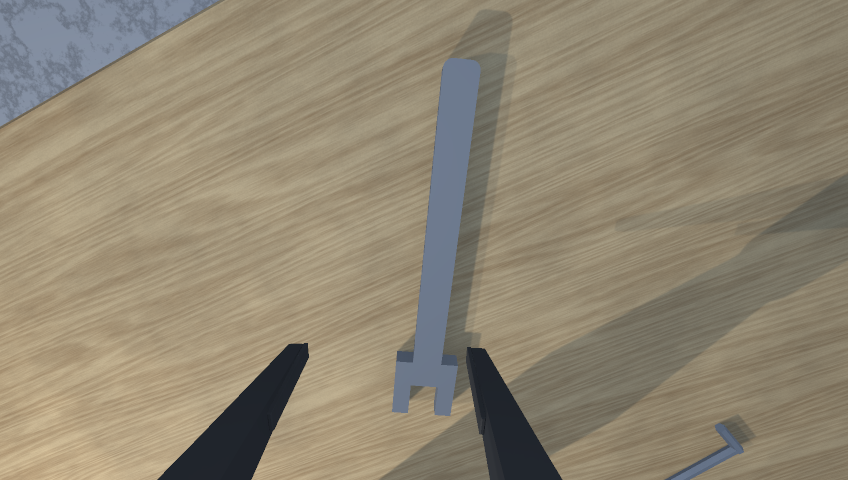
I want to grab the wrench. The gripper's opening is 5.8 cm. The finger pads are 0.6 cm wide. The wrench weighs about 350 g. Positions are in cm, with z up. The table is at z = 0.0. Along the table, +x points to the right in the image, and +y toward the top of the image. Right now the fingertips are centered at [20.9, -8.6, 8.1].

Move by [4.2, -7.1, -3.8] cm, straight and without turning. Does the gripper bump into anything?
No
